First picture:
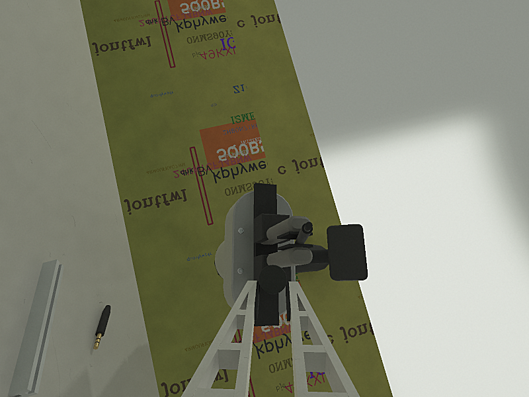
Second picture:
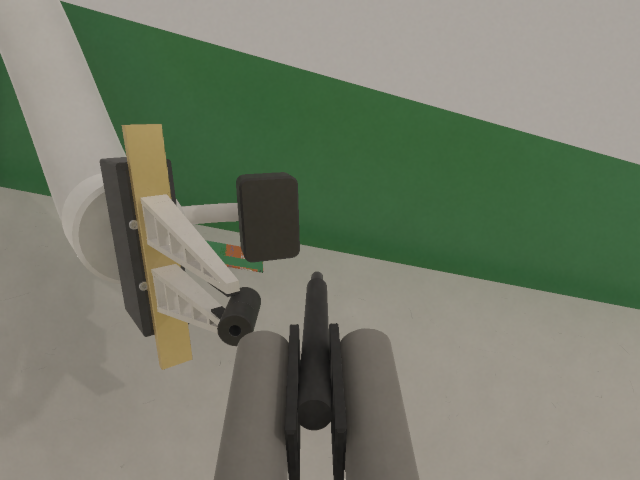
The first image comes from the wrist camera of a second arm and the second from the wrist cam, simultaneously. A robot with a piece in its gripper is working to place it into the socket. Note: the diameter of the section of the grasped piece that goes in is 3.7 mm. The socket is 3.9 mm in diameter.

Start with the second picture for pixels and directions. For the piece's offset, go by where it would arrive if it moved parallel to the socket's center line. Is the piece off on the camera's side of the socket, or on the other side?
the camera's side
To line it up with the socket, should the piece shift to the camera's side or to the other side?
the other side
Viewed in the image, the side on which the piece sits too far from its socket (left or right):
Right
